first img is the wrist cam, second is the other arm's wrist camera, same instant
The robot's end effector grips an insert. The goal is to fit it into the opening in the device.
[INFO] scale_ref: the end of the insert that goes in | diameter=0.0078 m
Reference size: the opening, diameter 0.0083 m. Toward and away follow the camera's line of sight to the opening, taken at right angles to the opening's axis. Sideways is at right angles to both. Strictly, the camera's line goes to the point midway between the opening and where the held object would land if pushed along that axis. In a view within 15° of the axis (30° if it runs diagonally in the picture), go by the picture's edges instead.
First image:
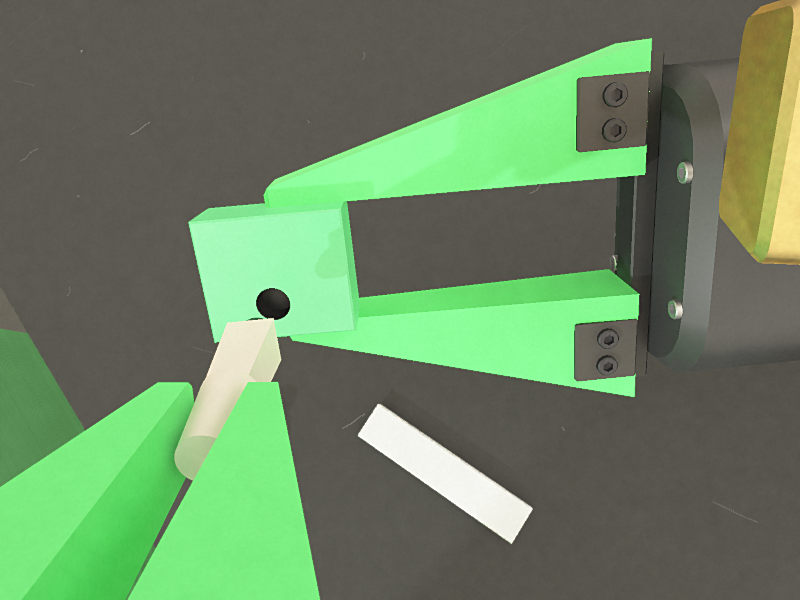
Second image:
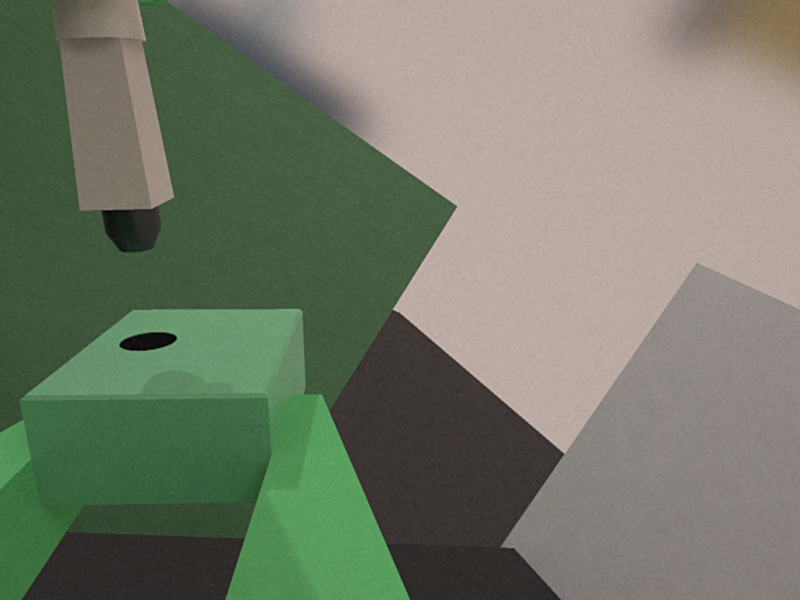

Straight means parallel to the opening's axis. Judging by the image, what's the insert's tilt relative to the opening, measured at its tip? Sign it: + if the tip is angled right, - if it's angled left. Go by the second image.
2°
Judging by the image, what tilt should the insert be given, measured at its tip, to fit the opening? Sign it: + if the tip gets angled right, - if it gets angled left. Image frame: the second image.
-2°
